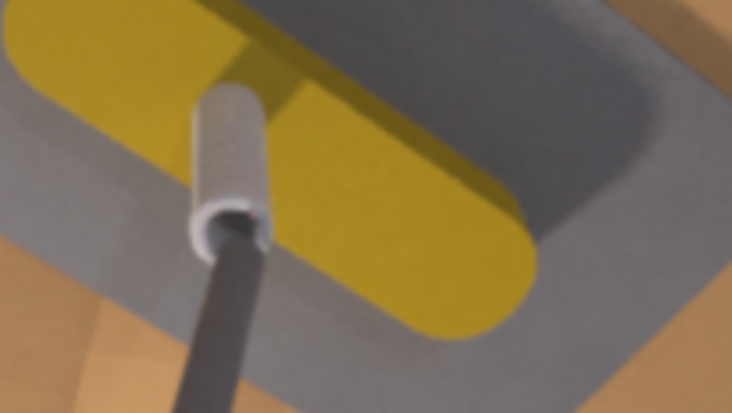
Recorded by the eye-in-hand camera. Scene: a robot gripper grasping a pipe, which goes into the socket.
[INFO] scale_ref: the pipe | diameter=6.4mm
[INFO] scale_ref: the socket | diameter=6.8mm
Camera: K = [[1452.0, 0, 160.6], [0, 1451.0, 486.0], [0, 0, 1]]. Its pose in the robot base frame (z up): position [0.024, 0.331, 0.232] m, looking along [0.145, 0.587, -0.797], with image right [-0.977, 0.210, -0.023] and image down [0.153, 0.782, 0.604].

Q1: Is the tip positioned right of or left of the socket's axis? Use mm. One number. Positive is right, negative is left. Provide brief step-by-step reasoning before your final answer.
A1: Tip at (240, 260), socket at (232, 233)
Gap along the axis ≈ 2.3 mm
Pushed straight in, it lands at (240, 251)
Its miss has a component of 7.5 px right
Scale that way ≈ 7.84 px/mm
Offset = 7.5 / 7.84 = 1.0 mm
So: 1.0

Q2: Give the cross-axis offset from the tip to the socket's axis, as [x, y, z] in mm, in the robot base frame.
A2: [0.6, -2.7, 0.0]

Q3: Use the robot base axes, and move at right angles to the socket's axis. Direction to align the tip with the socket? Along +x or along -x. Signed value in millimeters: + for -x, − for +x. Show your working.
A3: Move right ≈ -1.0 mm, along [-0.99, 0.15, 0.00]
Move farther from the camera ≈ -2.6 mm, along [0.15, 0.99, 0.00]
x: -1.0 × -0.99 + -2.6 × 0.15 = 0.6 mm
So: -0.6

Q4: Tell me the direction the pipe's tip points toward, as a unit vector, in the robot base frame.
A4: [-0.13, 0.06, -0.99]

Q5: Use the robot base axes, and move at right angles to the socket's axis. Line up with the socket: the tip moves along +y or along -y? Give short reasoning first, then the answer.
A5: Move right ≈ -1.0 mm, along [-0.99, 0.15, 0.00]
Move farther from the camera ≈ -2.6 mm, along [0.15, 0.99, 0.00]
y: -1.0 × 0.15 + -2.6 × 0.99 = -2.7 mm
So: -y

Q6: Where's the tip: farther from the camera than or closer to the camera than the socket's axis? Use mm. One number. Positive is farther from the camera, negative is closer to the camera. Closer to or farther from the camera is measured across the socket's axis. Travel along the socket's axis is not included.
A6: 2.6

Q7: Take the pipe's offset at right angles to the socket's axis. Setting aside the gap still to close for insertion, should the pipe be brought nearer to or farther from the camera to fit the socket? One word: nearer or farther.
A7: nearer

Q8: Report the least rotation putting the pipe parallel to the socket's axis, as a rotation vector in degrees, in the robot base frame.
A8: [-3, -7, 0]

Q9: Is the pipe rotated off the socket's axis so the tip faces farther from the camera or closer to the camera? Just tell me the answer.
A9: farther

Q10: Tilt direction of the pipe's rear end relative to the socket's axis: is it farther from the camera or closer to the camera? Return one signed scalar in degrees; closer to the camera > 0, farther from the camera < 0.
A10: 2
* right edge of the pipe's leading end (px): (265, 260)
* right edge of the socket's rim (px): (258, 232)
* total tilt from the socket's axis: 8 deg
